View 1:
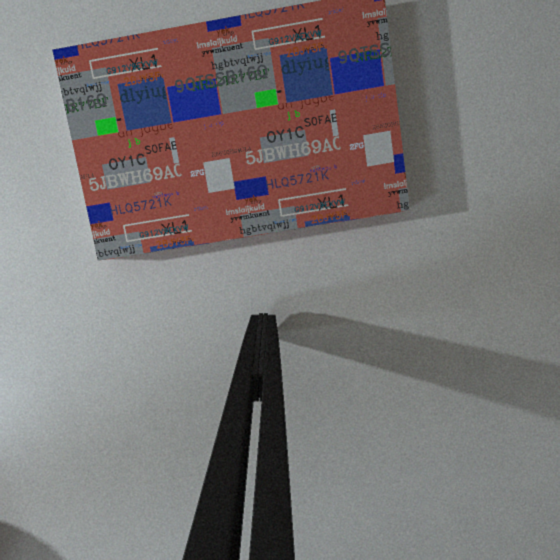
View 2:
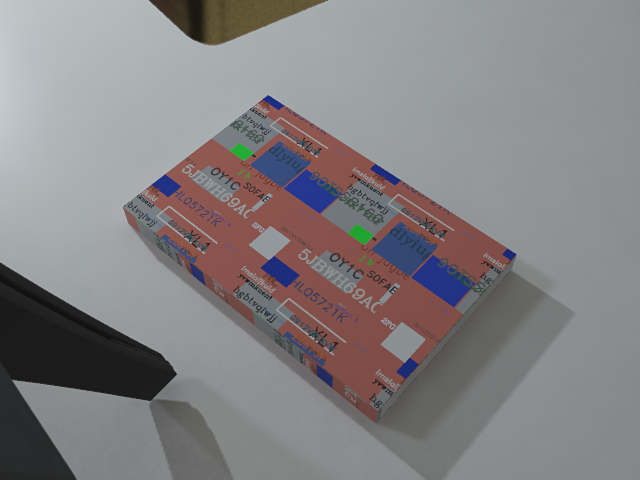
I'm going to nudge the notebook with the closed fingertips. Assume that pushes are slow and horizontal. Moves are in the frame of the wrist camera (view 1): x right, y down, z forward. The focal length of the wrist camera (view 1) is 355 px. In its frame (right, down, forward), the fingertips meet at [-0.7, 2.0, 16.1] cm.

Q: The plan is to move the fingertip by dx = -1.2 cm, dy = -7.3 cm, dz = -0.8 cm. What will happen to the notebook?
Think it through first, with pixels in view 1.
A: The push goes from [263, 324] to [235, 157].
In view 1, it goes mostly up.
The center of mass is at [235, 135].
The push's line passes through the center of mass.
Pushing up, through the center of mass, slides it with almost no turn.
Answer: It slides along with almost no turn.

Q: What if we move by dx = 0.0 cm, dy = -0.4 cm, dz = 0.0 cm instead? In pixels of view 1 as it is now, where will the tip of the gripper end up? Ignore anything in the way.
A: [263, 317]
